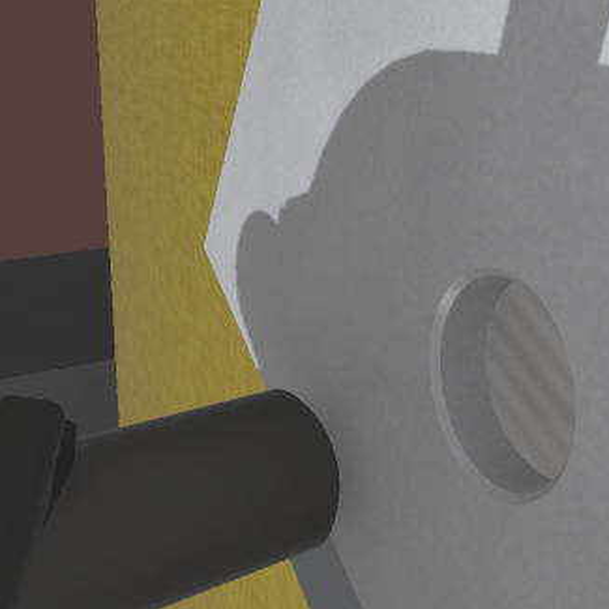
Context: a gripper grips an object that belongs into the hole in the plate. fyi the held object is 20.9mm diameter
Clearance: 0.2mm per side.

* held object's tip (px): (302, 463)
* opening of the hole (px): (493, 382)
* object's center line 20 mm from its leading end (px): (166, 507)
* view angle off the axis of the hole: 53 degrees
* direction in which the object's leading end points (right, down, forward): [0.81, -0.06, 0.58]
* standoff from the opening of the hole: 0.004 m
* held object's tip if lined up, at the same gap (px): (462, 387)
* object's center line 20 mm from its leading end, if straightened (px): (157, 488)
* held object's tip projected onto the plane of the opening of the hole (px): (328, 459)

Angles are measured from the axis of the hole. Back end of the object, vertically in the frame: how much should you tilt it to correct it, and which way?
6°, up

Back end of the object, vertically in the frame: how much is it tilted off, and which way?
6°, down

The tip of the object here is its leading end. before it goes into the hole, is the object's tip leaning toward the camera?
no

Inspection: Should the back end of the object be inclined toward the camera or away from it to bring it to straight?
The back end should be inclined 7° away from the camera.

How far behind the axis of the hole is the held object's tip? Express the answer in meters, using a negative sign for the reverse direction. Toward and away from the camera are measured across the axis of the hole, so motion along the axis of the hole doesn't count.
0.040
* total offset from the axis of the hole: 0.041 m
